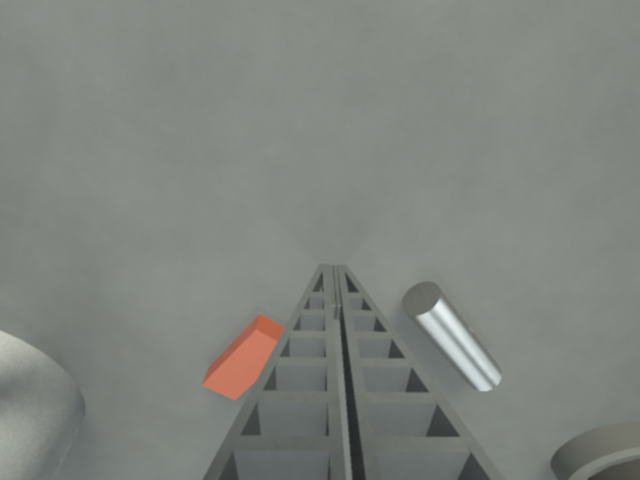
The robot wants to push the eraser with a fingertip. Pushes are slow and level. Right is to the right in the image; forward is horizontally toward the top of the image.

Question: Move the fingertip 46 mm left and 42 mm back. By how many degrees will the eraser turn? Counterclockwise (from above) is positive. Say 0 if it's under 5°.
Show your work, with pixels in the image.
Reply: The push goes from (332, 270) to (251, 332).
In the image, it goes mostly left.
The center of mass is at (246, 358).
The push's line passes above the center of mass.
Pushing left, above the center of mass, turns it counterclockwise.
Answer: 16

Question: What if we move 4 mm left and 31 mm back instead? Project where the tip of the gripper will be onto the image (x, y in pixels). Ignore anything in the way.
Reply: (324, 317)
